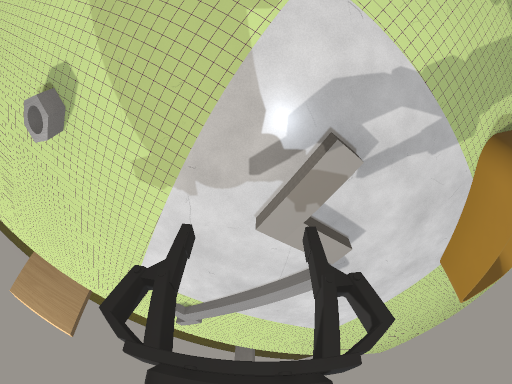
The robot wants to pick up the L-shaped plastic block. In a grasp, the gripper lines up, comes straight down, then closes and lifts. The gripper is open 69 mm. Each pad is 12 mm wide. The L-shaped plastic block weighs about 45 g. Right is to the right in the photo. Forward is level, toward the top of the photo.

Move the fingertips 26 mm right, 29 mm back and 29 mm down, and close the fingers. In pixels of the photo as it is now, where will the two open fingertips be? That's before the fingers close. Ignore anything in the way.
(240, 232) and (324, 232)

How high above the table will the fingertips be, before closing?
7 mm

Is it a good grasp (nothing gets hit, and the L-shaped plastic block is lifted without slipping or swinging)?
No.

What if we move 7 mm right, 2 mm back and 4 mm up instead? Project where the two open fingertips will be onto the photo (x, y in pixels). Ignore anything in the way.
(203, 238) and (315, 240)

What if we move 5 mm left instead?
(187, 230) and (296, 233)
